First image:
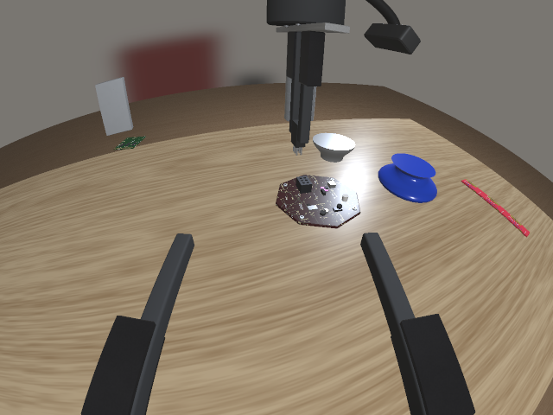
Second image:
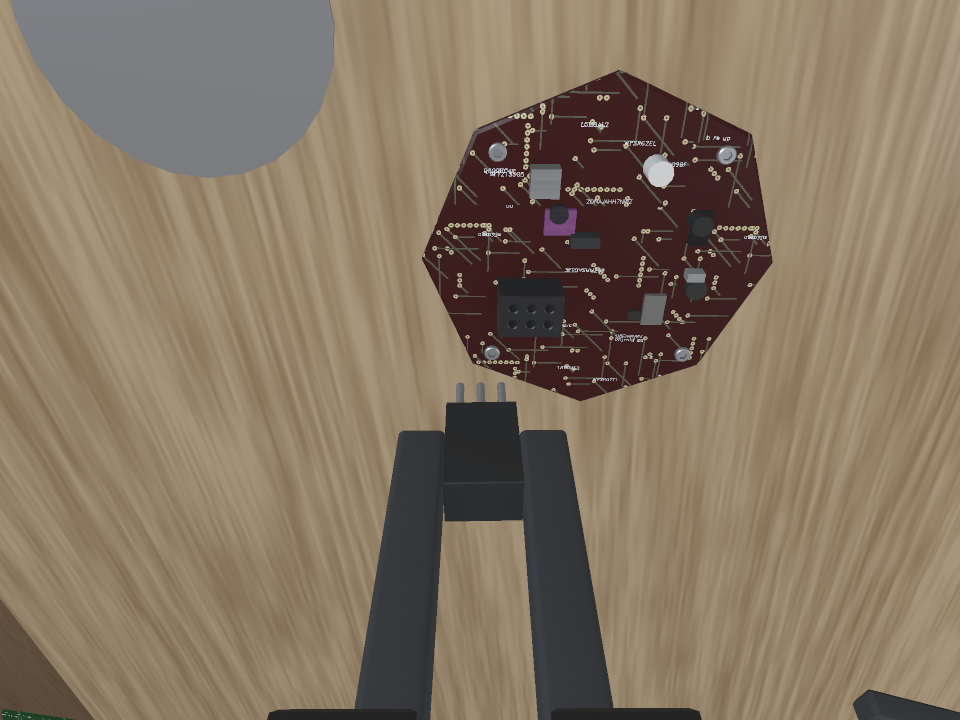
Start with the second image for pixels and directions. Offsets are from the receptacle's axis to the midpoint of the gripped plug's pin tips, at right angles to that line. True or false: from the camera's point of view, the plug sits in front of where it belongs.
False
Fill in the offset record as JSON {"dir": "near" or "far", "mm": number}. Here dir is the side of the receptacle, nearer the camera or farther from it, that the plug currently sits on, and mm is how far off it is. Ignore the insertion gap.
{"dir": "far", "mm": 4.3}
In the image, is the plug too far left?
Yes
